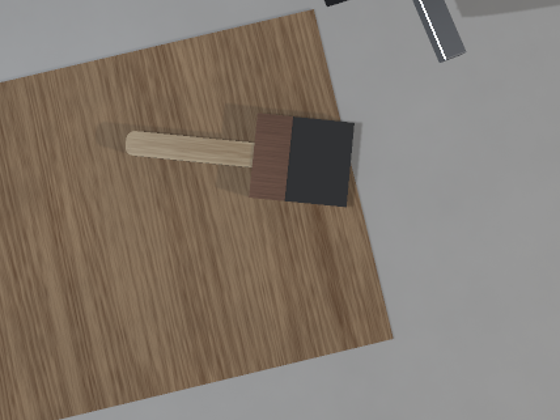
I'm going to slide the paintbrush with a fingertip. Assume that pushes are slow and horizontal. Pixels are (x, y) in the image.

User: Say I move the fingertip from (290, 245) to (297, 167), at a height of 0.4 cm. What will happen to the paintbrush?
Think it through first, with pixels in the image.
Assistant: In the image, it goes mostly up.
The center of mass is at (264, 156).
The push's line passes right of the center of mass.
Pushing up, right of the center of mass, turns it counterclockwise.
Answer: It slides, and turns counterclockwise by about 20° (seen from above).
